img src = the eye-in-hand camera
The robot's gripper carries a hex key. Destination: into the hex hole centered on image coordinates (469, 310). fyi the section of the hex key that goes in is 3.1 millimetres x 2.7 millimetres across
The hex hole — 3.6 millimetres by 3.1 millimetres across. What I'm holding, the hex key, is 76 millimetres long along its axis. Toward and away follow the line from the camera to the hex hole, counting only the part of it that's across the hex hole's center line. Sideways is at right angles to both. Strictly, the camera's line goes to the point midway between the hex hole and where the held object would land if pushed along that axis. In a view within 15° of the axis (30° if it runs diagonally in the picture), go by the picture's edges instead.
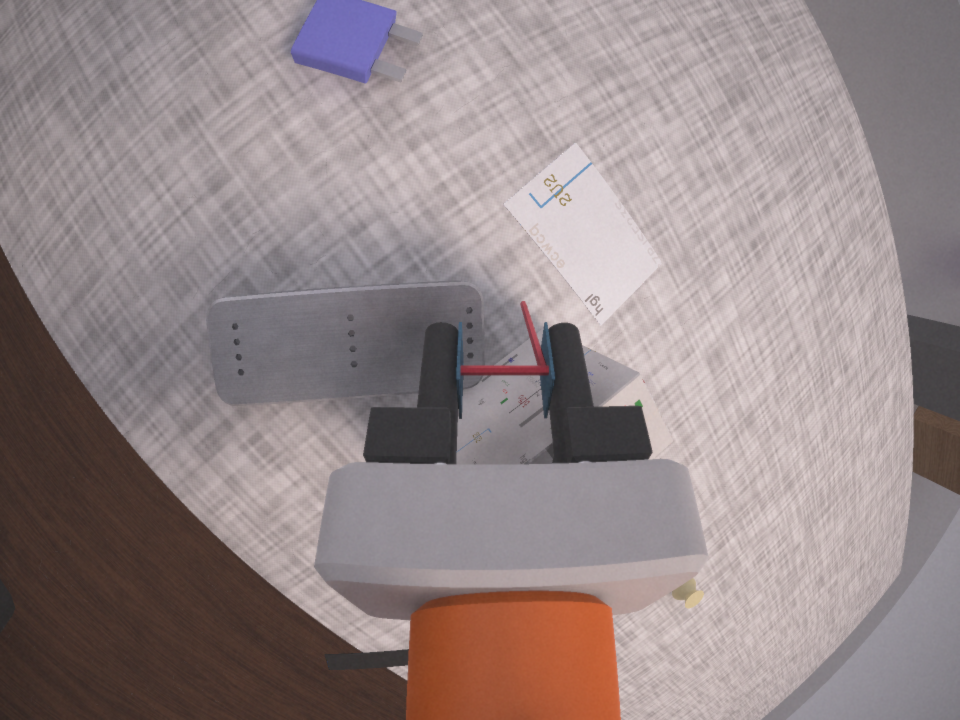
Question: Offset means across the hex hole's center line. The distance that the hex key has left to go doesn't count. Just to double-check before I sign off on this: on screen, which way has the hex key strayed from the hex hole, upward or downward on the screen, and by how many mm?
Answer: Upward, 13.9 mm
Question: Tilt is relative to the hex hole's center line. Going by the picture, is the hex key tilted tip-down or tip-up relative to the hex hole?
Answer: tip-up
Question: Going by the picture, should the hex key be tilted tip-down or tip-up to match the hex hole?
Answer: tip-down
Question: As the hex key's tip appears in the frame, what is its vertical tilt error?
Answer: Tip tilted up
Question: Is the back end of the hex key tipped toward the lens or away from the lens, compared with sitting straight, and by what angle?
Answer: Toward the lens, 8.1°
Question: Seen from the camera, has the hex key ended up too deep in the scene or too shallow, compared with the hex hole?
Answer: Too deep
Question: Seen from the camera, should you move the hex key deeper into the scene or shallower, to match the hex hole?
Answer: Shallower
